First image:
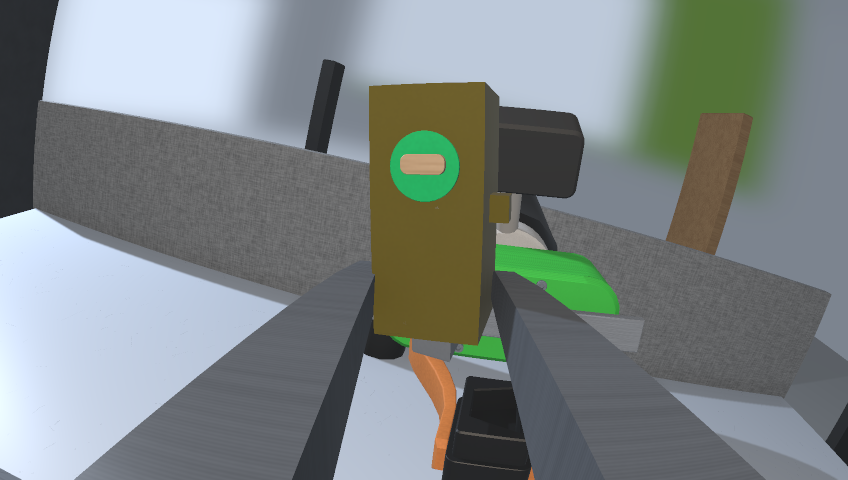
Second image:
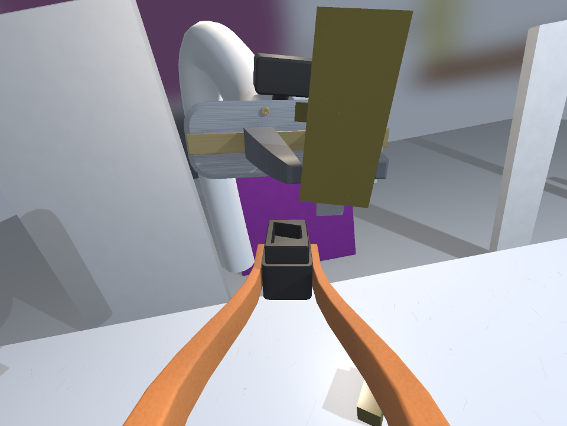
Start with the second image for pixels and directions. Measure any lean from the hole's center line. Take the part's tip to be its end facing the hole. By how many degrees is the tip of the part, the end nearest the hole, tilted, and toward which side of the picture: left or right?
5° to the left

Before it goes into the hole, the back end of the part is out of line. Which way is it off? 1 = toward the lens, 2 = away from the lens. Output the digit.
1

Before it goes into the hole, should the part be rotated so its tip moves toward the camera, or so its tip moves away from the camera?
It should be rotated so its tip moves toward the camera.

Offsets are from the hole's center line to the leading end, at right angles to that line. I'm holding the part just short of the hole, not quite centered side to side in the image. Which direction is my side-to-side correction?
Leftward.

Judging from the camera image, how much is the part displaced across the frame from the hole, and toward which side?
16 mm toward the right

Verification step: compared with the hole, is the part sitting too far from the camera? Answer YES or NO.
NO

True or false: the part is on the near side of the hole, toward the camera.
True

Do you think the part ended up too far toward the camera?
Yes

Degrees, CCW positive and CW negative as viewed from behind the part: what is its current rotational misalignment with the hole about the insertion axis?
-5°

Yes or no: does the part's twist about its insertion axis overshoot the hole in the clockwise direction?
Yes

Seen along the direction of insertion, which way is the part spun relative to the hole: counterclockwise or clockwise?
It's spun clockwise.
